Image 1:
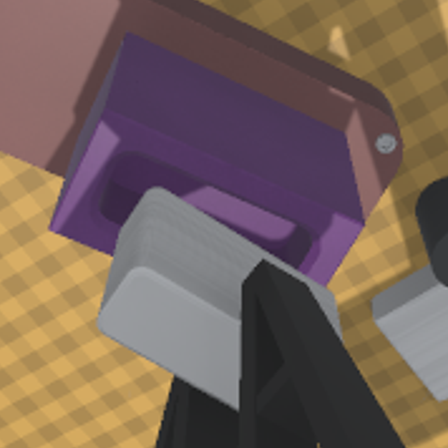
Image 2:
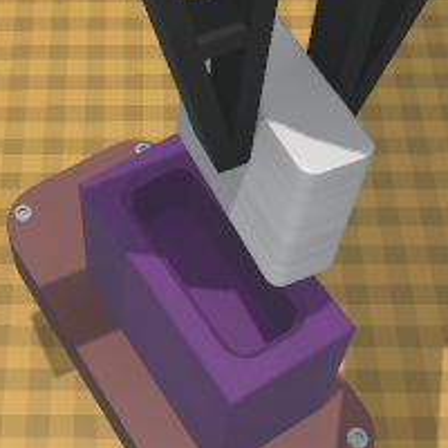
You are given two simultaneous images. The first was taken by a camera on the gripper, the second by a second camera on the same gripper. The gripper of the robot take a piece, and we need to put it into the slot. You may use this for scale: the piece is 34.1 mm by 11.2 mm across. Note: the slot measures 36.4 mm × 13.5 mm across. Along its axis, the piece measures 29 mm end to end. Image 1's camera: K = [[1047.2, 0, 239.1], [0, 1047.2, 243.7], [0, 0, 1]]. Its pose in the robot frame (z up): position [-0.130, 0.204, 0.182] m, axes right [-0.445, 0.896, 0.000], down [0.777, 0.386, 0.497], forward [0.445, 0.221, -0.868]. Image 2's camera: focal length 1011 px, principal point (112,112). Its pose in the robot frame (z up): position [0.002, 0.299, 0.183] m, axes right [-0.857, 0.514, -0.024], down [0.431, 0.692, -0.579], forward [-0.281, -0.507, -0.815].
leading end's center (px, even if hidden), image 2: (249,193)
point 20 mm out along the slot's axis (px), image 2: (217,191)

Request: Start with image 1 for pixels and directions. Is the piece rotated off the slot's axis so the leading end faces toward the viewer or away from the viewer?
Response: away

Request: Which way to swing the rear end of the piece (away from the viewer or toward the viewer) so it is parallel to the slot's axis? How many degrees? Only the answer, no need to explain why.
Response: away, 6°
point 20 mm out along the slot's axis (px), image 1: (202,291)
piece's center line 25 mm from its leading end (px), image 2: (274,87)
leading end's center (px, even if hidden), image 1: (228,266)
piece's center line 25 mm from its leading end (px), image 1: (227,348)
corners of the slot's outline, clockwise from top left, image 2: (121,191), (184,158), (306,316), (239,357)

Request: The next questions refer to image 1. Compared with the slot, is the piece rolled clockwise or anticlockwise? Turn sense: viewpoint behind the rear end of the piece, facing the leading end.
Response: clockwise

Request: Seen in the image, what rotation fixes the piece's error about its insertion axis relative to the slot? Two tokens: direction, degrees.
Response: anticlockwise 8
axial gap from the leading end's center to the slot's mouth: 1.8 cm
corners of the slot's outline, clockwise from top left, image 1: (123,152), (319,239), (283,298), (91,217)

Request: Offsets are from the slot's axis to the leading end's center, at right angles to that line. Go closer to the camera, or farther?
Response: Farther.

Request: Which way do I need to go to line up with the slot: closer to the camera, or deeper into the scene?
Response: Deeper into the scene.
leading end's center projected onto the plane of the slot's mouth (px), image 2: (240,247)

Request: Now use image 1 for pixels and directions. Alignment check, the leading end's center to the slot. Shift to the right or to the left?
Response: left
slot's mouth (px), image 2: (210,251)
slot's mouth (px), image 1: (206,228)
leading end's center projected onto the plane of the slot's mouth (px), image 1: (229,210)
